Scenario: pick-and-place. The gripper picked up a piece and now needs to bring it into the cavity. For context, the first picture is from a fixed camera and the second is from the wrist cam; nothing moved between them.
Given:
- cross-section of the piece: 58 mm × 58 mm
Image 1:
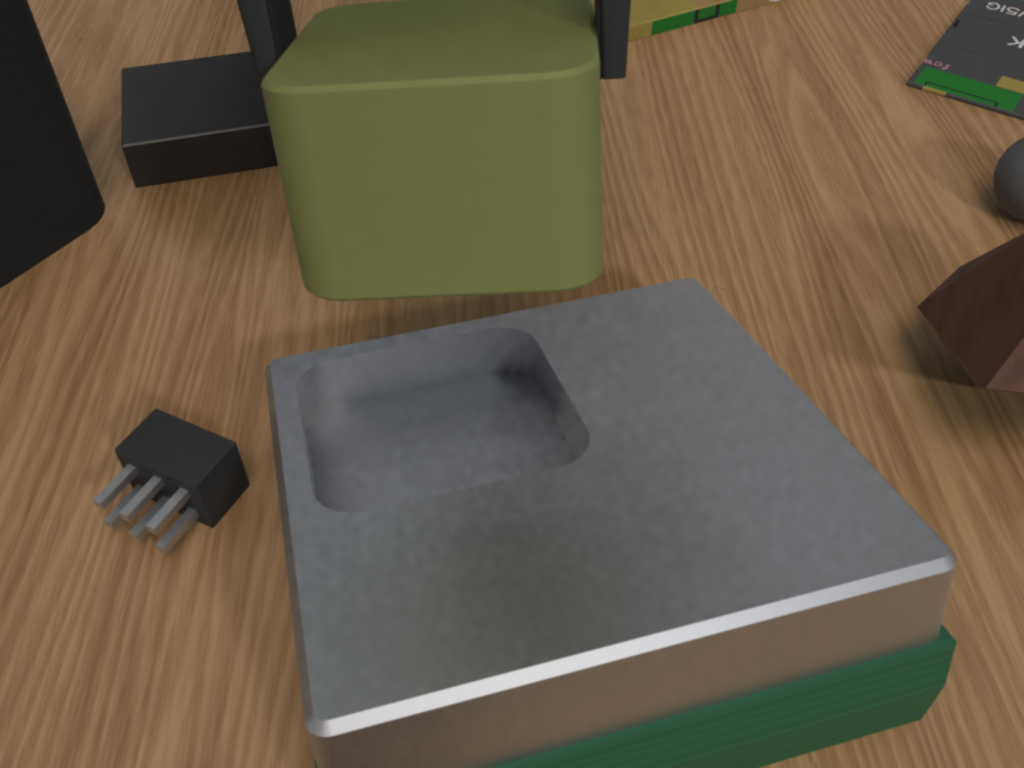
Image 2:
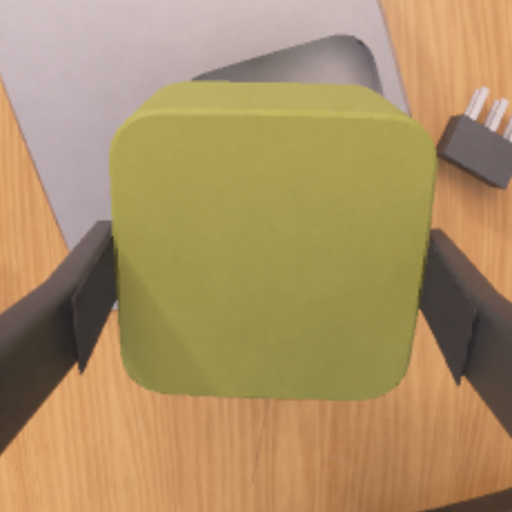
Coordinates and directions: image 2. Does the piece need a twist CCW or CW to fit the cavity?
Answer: It needs a 17° twist CCW.
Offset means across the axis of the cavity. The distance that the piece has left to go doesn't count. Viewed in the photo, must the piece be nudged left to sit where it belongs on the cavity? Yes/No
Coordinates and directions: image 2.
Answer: No
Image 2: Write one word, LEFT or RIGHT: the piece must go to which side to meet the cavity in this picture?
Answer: RIGHT
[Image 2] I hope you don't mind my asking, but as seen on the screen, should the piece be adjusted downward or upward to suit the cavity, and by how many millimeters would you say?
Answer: Upward, 4 mm
